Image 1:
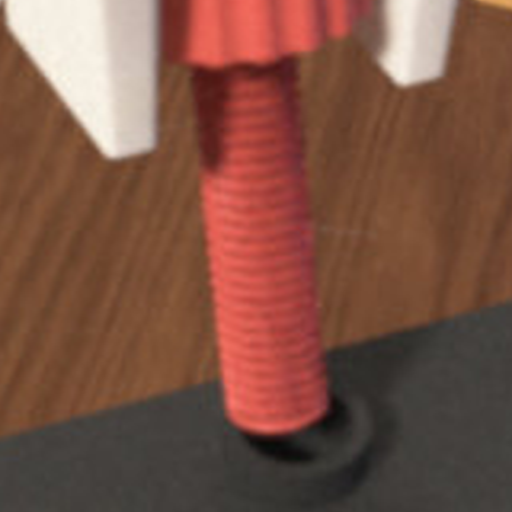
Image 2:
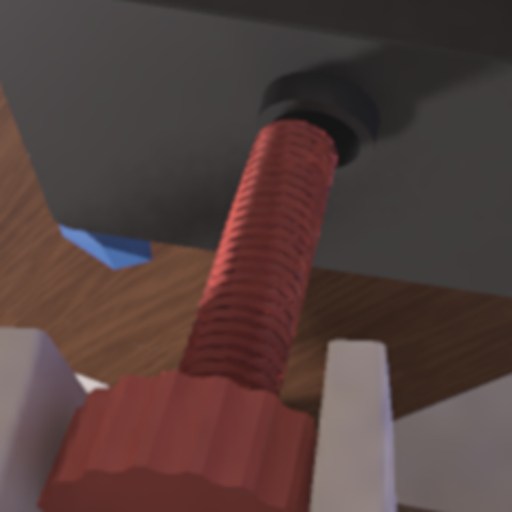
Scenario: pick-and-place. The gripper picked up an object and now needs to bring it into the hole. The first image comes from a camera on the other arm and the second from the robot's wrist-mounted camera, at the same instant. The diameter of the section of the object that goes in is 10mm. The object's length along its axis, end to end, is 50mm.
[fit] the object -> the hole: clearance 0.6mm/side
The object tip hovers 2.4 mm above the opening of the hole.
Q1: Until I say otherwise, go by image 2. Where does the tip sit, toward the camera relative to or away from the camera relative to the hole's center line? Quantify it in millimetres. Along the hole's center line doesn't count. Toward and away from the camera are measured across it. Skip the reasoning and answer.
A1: toward, 0.4 mm
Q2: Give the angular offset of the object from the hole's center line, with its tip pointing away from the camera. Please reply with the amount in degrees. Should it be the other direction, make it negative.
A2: 11
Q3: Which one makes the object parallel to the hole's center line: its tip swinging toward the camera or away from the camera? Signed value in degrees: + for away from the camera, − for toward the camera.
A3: -11
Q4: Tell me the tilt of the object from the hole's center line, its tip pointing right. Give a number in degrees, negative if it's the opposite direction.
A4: 2
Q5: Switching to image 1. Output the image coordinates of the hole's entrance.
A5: (297,424)
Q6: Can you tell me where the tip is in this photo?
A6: (277,405)
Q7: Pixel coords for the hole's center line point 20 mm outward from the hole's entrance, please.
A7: (294,265)
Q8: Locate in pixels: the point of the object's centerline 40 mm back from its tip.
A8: (239,23)
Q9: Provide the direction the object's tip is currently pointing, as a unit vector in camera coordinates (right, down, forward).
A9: [0.08, 0.84, 0.54]
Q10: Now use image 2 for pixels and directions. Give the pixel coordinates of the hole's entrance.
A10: (314,140)
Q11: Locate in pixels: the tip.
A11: (296,150)
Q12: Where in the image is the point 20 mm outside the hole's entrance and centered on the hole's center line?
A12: (282,282)
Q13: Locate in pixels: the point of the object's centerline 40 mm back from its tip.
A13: (213,437)
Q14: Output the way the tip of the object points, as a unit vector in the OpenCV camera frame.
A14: [0.08, -0.72, 0.69]
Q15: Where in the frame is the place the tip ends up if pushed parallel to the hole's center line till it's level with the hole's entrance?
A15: (300,134)
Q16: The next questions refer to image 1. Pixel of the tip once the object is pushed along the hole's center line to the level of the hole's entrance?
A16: (277,424)
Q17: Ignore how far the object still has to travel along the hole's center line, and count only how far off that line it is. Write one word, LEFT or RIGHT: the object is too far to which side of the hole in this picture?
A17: LEFT
